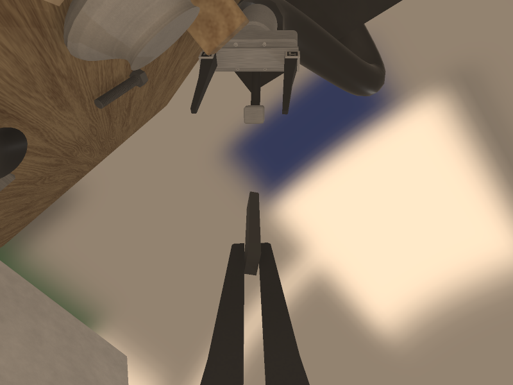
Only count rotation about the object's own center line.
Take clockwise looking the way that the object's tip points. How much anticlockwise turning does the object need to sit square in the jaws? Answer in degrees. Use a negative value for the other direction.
11

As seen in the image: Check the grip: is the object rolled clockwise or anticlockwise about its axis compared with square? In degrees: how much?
clockwise, 11°
